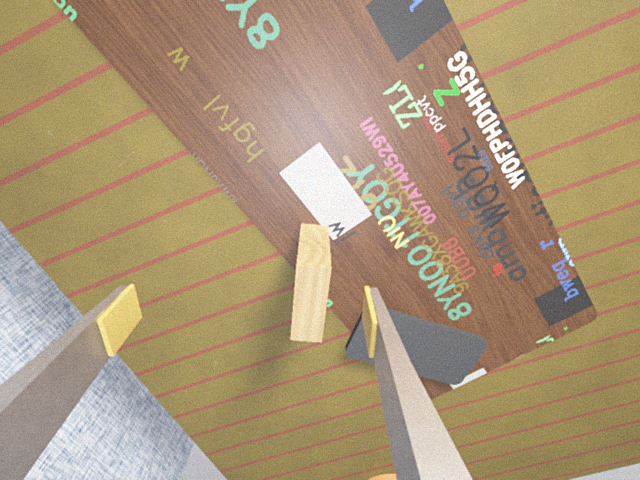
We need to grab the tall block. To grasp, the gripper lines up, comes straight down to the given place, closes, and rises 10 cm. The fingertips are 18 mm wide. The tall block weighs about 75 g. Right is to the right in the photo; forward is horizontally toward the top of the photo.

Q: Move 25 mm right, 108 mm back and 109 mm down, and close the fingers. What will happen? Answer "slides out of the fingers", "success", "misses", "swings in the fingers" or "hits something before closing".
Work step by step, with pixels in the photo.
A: Open fingertips: (254, 330) and (369, 331)
Their height above the table: 47 mm
Way in: clear.
Between the pads: nothing. They close 5 mm to the side of it.
Answer: misses

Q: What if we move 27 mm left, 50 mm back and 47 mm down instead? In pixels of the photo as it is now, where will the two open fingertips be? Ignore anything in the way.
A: (148, 323) and (307, 323)

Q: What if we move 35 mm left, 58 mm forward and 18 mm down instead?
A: (44, 162) and (283, 164)
